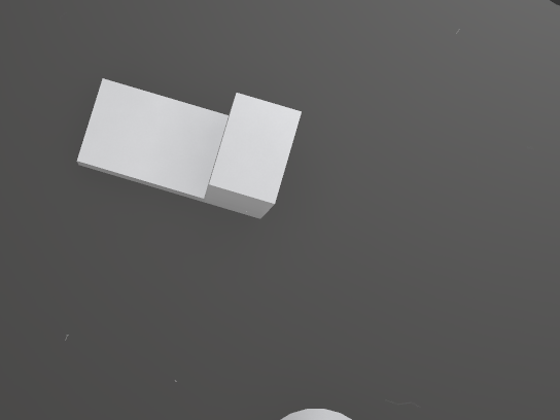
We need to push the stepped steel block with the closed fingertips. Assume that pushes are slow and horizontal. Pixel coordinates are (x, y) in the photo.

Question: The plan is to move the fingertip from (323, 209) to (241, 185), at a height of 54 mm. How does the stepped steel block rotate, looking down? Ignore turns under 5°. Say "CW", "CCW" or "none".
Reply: CW
